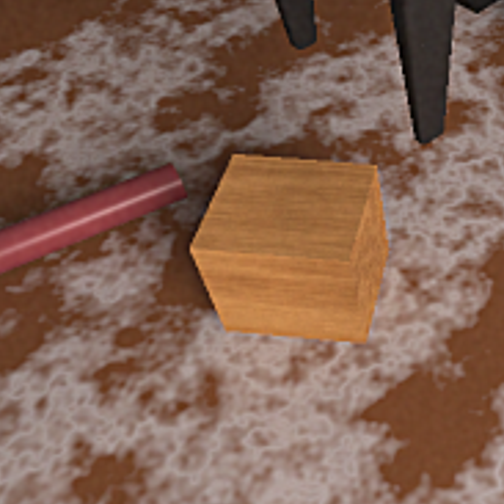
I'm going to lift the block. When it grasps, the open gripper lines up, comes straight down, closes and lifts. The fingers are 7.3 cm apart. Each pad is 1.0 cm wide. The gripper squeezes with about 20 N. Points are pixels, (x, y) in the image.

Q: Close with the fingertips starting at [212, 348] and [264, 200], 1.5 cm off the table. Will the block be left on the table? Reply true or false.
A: false
